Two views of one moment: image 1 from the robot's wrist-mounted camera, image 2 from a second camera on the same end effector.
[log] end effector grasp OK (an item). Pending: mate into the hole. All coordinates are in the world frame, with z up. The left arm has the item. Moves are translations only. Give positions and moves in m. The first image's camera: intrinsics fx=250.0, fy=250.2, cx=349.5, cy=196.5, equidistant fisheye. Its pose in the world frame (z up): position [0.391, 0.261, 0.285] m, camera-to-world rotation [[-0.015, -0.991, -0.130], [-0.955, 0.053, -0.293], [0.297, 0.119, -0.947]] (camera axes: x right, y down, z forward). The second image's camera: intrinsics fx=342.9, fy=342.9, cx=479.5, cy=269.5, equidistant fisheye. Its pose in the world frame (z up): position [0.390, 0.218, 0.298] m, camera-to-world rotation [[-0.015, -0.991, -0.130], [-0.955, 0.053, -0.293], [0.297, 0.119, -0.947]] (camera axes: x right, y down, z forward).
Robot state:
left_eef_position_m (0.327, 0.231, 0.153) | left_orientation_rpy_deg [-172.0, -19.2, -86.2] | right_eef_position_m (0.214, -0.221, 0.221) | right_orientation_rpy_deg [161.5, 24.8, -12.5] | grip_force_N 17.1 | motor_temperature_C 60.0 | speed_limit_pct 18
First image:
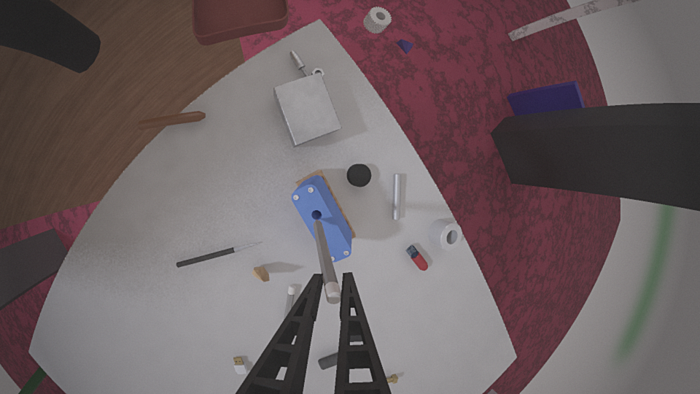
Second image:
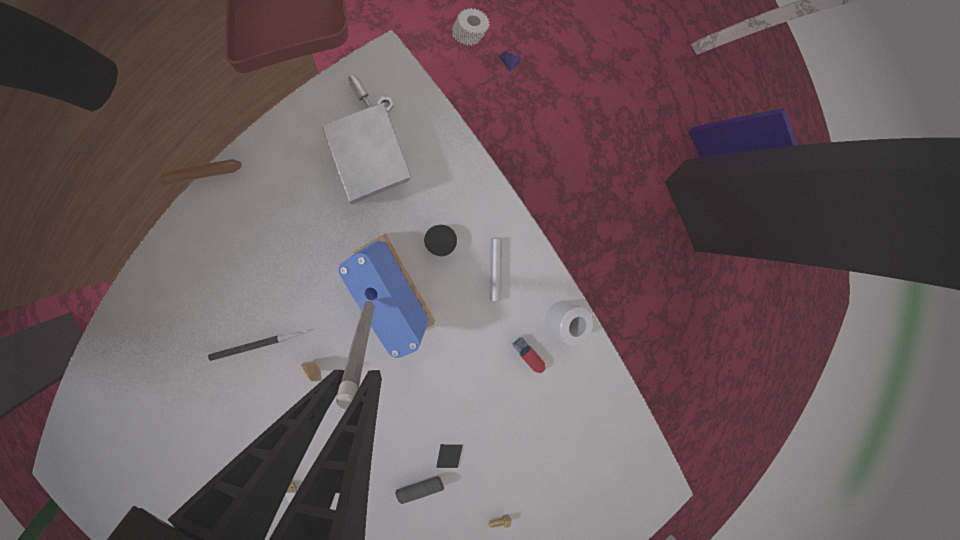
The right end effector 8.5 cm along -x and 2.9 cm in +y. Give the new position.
(0.129, -0.192, 0.221)
